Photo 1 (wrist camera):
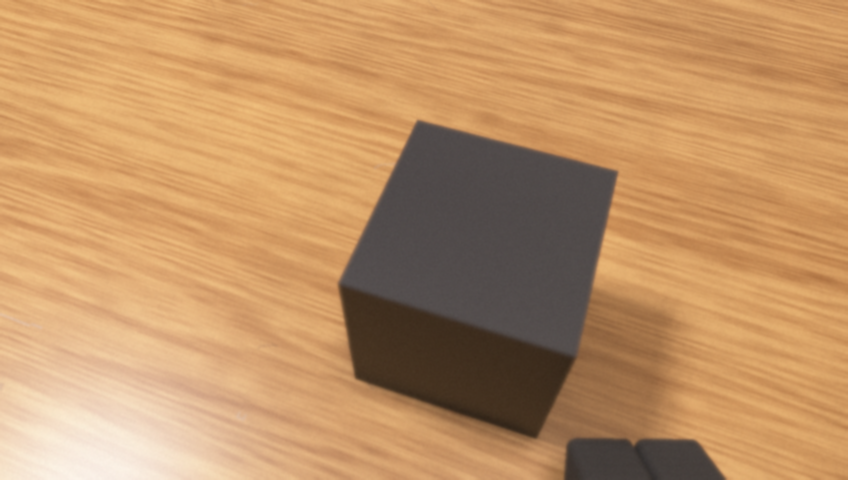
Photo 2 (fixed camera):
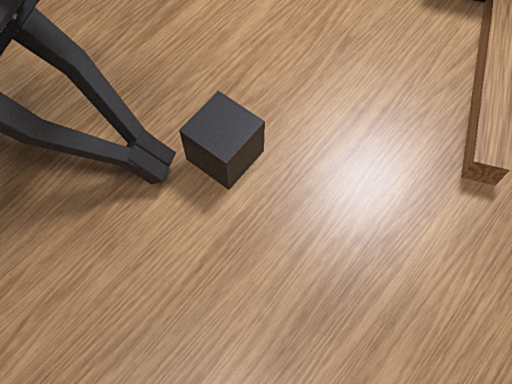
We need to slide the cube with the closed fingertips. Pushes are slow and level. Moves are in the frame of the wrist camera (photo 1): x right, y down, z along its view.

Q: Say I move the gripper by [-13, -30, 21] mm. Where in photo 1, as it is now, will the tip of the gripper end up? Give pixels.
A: [530, 290]

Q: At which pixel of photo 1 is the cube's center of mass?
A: [477, 282]

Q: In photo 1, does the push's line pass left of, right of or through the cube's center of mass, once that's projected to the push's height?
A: Right of it

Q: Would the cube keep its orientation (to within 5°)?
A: No.

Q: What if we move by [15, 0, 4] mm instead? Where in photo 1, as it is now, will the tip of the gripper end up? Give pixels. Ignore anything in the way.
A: [704, 469]

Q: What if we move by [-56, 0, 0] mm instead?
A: [298, 479]
